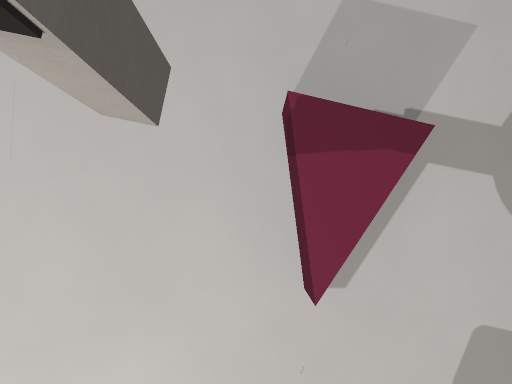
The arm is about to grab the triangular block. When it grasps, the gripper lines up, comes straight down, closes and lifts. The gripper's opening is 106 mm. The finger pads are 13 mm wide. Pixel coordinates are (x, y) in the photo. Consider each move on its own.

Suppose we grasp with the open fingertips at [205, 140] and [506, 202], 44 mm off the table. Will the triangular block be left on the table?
Yes.

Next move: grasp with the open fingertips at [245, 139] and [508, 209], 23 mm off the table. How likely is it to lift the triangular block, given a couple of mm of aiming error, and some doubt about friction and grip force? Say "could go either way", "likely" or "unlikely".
likely
